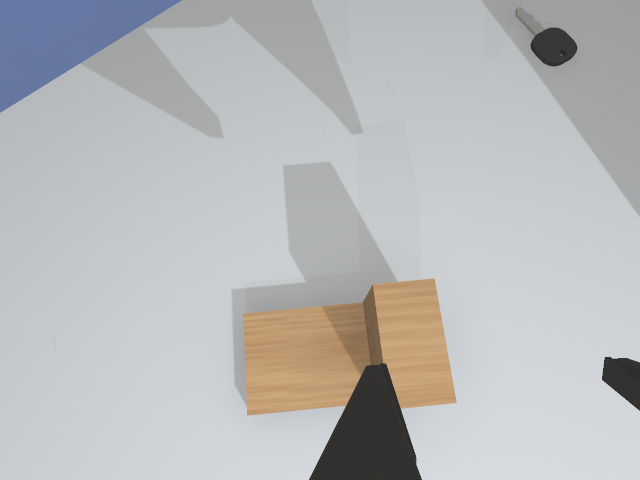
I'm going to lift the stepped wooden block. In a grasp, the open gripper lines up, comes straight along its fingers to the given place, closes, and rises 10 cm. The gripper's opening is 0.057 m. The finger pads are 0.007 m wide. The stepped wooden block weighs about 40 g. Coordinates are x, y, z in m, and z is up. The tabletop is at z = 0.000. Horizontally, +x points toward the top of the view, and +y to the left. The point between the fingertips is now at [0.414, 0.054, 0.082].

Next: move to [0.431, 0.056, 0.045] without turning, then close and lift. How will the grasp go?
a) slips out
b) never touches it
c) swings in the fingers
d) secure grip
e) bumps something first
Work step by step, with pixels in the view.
Open fingertips: [363, 324] and [522, 320]
Their height above the table: 0.045 m
Way in: clear.
The fingers overlap it by 0.007 m from their tips.
Width at the pads: 0.022 m
Once gripped, the pads press on it head-on.
Weight: about 40 g
Center of mass: [369, 349]
The pads can hold that.
Answer: d
